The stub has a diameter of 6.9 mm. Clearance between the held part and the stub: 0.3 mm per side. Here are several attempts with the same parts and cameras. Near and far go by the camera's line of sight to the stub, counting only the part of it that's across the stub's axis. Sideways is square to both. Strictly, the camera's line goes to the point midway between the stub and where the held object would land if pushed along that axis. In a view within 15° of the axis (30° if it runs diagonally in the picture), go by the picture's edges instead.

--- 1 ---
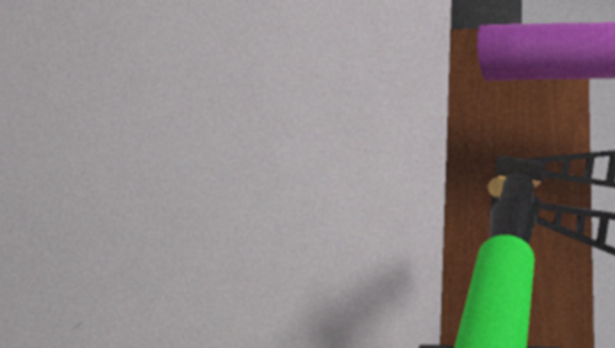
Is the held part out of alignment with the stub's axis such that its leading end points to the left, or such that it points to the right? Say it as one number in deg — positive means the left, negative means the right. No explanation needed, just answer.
2
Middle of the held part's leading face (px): [518, 186]

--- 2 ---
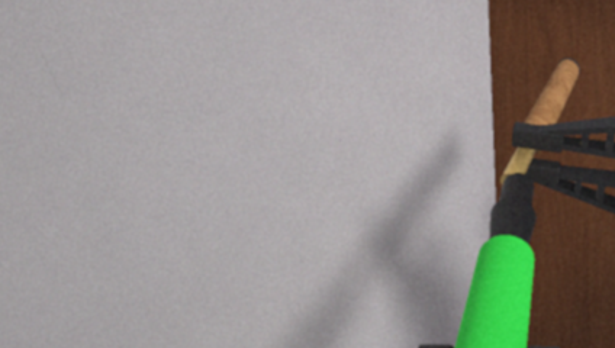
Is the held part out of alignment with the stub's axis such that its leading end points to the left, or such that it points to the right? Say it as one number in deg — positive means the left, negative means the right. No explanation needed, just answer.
7
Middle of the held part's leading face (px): [518, 186]

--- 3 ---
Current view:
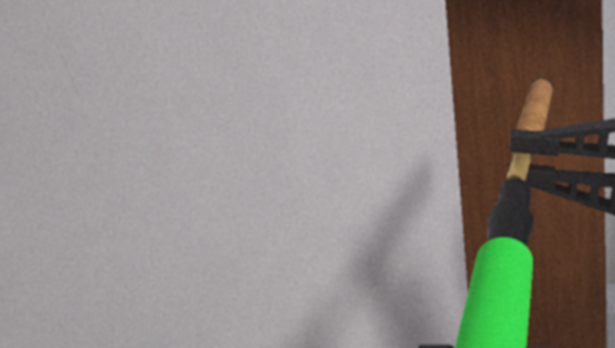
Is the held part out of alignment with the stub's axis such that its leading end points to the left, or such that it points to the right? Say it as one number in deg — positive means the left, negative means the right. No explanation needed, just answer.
3
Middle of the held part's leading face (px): [515, 191]

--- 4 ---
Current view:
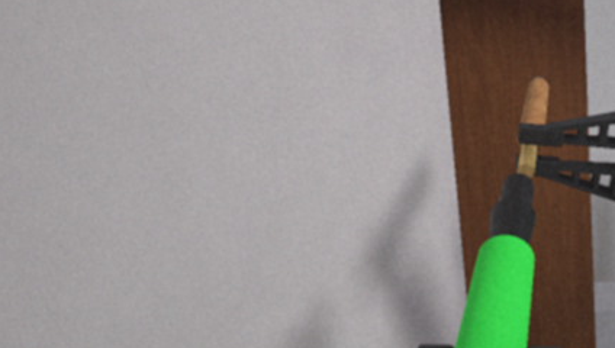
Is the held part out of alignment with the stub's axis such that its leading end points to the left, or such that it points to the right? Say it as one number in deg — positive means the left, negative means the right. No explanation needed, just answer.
0
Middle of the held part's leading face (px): [518, 186]

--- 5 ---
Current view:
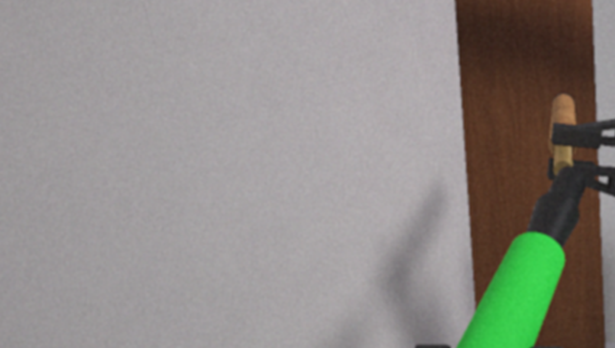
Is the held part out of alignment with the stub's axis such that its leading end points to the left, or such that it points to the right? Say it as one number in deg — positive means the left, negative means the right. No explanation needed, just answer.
-13
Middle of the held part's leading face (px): [571, 179]
